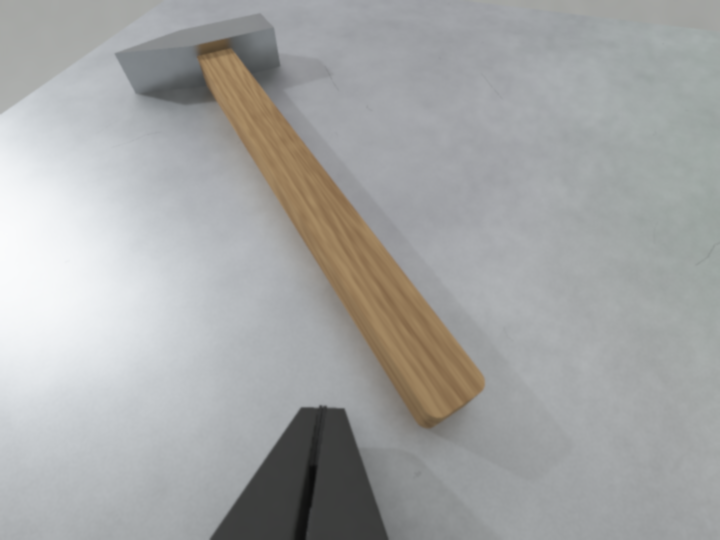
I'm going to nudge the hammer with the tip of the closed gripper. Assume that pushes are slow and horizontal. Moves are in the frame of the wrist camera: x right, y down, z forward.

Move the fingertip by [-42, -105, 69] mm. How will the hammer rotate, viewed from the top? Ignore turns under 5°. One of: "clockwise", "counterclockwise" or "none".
none

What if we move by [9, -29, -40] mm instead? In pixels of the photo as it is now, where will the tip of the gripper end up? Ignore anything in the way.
[349, 366]
